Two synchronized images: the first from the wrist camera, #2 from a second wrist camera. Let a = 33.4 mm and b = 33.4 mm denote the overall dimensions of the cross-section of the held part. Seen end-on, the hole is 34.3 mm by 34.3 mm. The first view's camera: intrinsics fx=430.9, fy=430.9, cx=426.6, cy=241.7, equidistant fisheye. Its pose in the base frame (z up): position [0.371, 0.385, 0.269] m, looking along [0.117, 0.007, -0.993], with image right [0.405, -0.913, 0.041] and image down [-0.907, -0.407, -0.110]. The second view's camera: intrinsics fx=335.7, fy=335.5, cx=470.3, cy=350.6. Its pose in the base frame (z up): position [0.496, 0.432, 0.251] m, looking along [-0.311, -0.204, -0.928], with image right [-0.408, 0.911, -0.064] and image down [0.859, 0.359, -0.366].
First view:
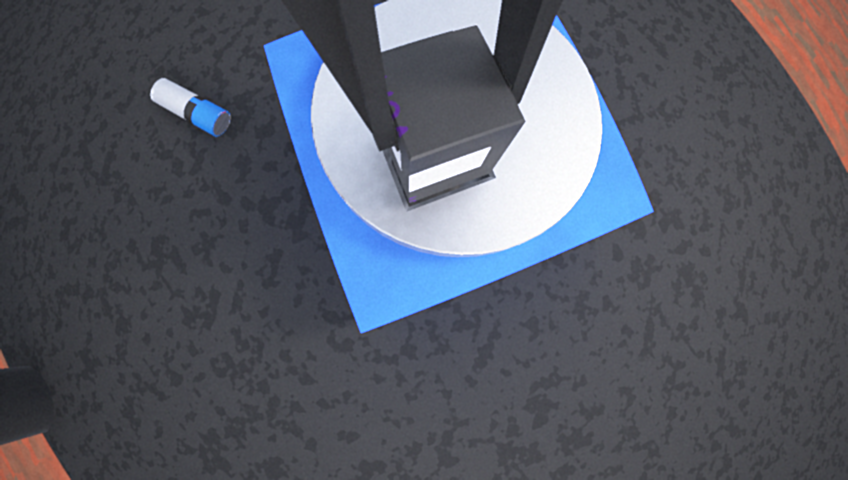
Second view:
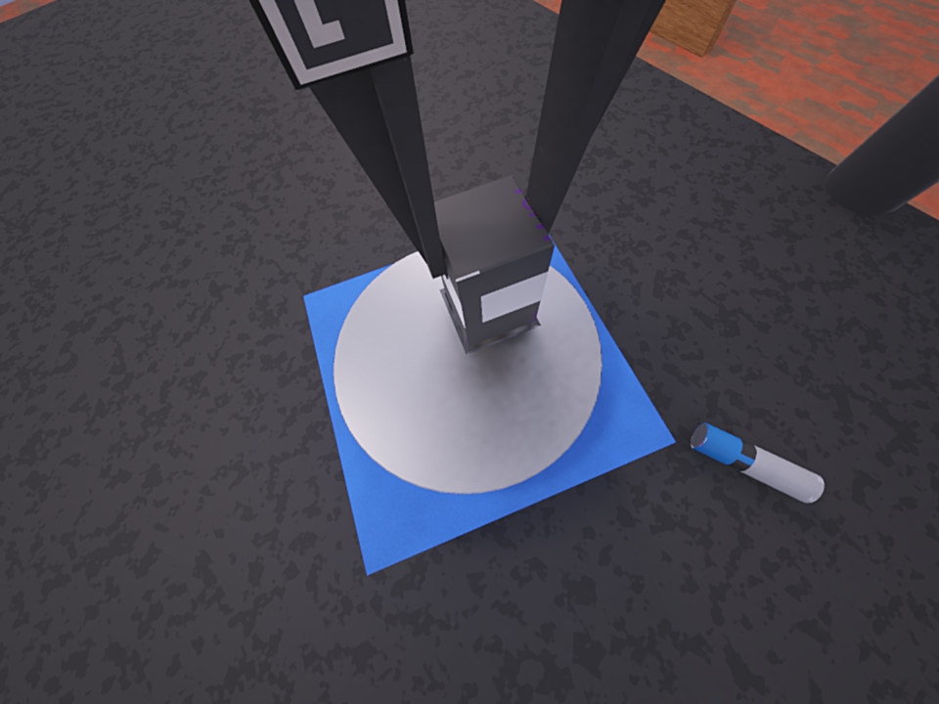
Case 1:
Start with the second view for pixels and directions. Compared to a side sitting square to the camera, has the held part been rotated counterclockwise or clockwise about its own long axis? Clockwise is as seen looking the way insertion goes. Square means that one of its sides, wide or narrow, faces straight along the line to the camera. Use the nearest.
counterclockwise
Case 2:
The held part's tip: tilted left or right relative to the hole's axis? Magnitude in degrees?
0.0 degrees
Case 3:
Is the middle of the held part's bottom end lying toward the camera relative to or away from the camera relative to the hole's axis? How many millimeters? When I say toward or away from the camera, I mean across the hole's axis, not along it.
0 mm
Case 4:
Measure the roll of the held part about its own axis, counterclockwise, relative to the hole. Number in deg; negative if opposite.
0.0
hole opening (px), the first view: (434, 150)
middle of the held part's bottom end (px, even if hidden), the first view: (434, 149)
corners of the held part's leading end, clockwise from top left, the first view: (381, 127), (456, 101), (487, 172), (410, 201)
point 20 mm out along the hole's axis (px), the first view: (437, 132)
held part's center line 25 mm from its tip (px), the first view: (438, 125)
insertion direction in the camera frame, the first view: [-0.04, 0.11, 0.99]
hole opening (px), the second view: (488, 307)
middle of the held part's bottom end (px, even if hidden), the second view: (488, 305)
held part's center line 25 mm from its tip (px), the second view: (487, 275)
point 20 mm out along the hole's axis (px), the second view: (487, 284)
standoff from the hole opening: 2 mm
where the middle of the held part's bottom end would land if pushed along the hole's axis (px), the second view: (488, 307)
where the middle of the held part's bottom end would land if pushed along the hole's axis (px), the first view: (434, 150)
